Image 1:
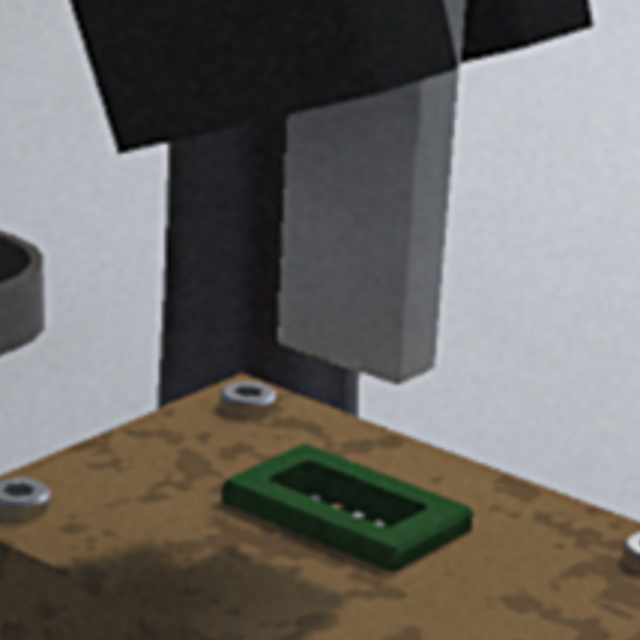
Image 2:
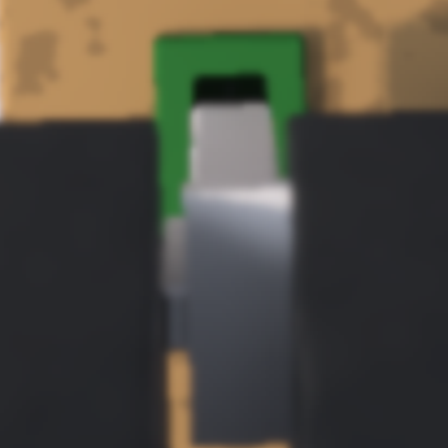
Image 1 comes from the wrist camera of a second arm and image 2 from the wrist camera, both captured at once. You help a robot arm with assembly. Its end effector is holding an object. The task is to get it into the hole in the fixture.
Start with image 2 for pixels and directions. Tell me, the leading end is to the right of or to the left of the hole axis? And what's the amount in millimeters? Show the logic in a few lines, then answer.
Leading end at (233, 195), hole at (232, 161)
Gap along the axis ≈ 10.5 mm
Pushed straight in, it lands at (232, 161)
Its miss has a component of 0.0 px right
Scale that way ≈ 15.52 px/mm
Offset = 0.0 / 15.52 = 0.0 mm
So: 0.0 mm
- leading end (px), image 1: (355, 357)
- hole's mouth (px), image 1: (347, 492)
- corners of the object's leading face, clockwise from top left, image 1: (275, 344), (315, 327), (437, 370), (398, 388)
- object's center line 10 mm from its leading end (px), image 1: (364, 218)
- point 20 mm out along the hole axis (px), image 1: (363, 226)
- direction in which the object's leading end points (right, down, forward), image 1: [-0.04, 0.85, 0.52]
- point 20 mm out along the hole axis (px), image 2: (235, 231)
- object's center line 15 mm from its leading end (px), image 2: (236, 254)
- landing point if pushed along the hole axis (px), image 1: (347, 492)
